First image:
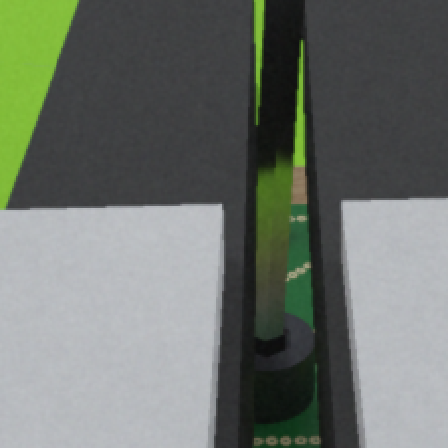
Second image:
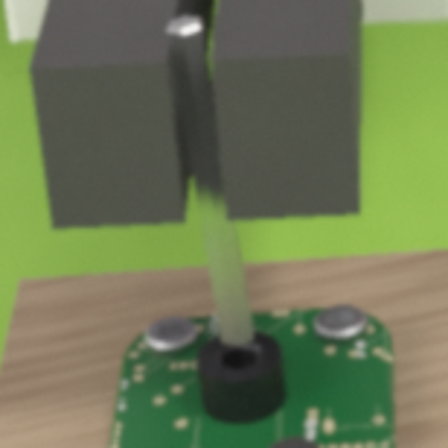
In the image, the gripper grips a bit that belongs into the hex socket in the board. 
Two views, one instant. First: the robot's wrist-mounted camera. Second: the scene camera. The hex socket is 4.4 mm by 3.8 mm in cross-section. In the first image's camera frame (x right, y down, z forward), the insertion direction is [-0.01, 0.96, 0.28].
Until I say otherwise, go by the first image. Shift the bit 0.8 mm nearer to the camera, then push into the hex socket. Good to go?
No. That move goes the wrong way. Swing the bit's top 3° to the left and 3° further from the camera, pivoting on its tip. Shift the bit 0.8 mm further from the camera. Then guide it straight in.

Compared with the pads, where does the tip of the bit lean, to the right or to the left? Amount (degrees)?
left, 4°
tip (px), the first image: (265, 329)
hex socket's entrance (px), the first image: (265, 339)
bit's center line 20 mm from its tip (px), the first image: (276, 132)
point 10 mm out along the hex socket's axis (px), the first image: (265, 241)
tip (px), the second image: (238, 337)
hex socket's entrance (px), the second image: (239, 355)
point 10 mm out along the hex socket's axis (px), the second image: (228, 274)
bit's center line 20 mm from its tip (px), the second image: (208, 167)
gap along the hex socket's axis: 1.7 mm
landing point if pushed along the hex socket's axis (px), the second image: (240, 350)
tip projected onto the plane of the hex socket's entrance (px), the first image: (265, 345)
